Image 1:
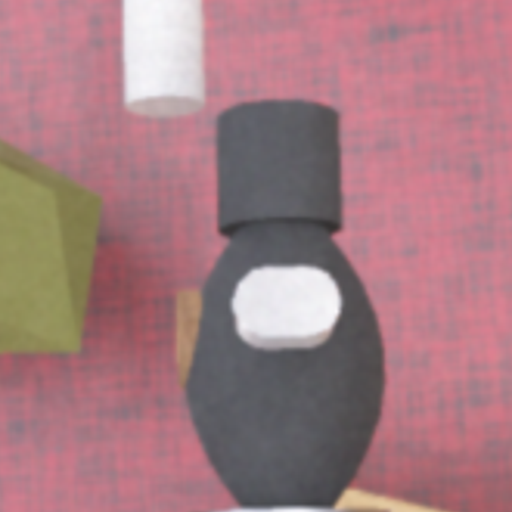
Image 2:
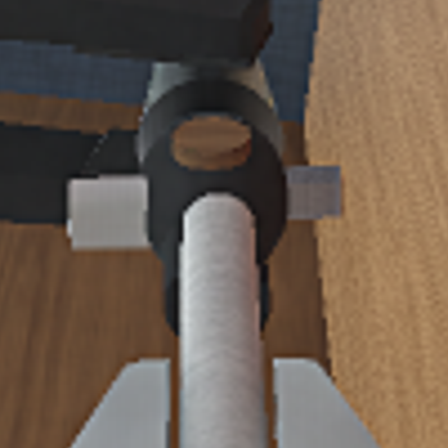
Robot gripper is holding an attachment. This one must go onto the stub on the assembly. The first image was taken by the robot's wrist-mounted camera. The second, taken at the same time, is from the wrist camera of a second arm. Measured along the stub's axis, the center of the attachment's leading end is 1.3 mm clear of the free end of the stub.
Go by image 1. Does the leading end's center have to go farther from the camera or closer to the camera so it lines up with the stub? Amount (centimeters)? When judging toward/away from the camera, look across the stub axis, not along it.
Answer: Farther, 0.05 cm
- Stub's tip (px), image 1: [165, 106]
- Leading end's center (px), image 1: [277, 115]
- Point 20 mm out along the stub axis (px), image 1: [170, 316]
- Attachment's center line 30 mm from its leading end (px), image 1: [286, 434]
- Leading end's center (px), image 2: [216, 306]
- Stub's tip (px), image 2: [218, 225]
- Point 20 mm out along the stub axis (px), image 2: [216, 137]
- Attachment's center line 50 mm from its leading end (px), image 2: [208, 99]
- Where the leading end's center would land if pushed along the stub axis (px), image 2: [217, 312]
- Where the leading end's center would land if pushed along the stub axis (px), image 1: [276, 101]
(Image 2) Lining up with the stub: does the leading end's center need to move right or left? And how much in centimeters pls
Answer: Right, 0.03 cm
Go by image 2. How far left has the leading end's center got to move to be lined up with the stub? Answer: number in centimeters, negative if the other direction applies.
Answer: -0.03
